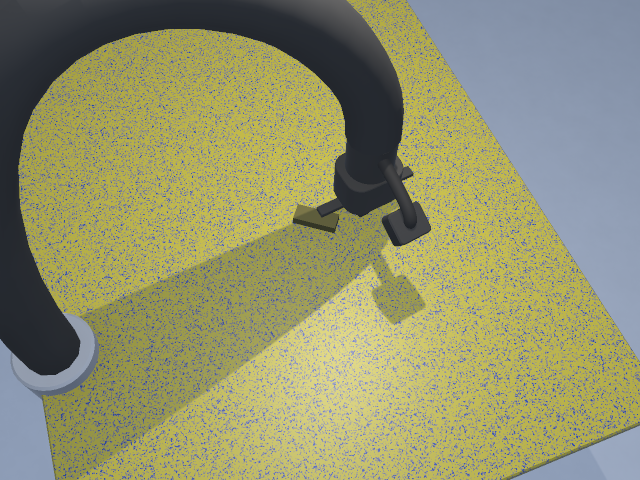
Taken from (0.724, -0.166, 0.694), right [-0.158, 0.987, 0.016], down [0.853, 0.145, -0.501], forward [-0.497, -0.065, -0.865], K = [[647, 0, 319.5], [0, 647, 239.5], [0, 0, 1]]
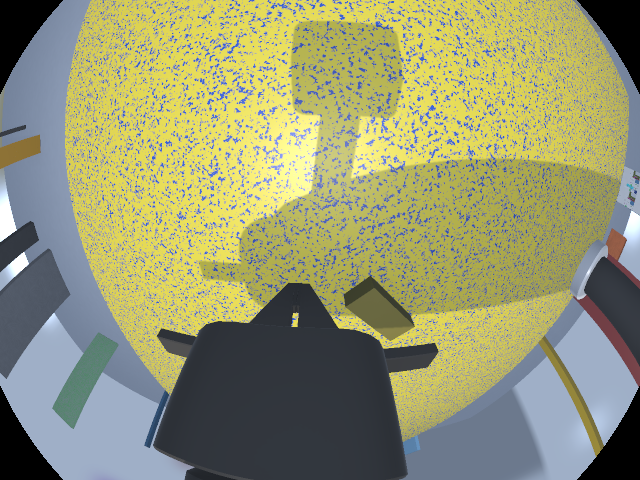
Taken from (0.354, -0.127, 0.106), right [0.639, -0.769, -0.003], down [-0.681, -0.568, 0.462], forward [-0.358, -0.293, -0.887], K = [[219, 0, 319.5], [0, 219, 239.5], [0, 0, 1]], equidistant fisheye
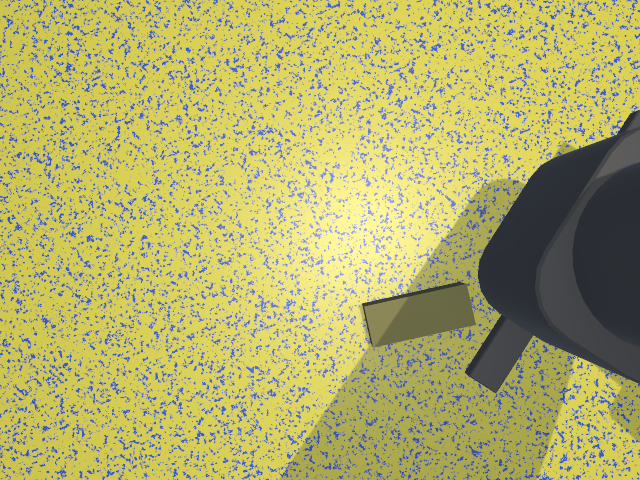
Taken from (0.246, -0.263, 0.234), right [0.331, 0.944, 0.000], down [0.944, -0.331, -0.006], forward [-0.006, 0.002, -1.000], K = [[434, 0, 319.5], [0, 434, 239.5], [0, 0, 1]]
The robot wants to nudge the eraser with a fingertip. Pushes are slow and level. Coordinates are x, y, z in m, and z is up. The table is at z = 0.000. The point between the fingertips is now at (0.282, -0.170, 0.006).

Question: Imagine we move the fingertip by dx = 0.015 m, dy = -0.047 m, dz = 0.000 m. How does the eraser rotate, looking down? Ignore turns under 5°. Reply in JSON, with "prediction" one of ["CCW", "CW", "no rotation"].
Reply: {"prediction": "no rotation"}

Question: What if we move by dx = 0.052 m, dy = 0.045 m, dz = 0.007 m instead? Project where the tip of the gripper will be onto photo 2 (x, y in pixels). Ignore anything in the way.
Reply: (287, 167)

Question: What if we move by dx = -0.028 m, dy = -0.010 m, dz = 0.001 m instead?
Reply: (286, 318)
